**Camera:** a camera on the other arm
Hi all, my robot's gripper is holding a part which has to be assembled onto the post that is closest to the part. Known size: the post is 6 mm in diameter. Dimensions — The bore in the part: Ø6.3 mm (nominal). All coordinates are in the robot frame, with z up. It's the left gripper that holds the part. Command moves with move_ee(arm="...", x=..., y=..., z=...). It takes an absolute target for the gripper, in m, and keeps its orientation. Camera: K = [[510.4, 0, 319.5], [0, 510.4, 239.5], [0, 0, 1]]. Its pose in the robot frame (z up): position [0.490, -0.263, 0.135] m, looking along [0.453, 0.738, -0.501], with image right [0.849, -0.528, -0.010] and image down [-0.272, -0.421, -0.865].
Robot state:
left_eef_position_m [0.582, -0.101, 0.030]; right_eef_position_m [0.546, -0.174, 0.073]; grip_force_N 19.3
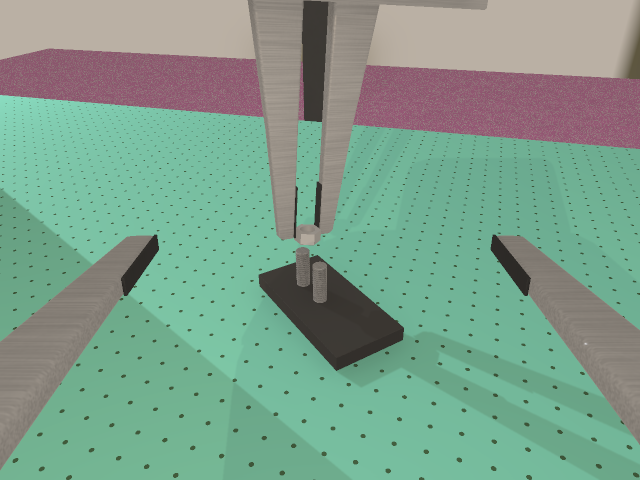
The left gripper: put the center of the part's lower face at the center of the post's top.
move_ee(arm="left", x=0.580, y=-0.100, z=0.025)
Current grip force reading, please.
19.3 N
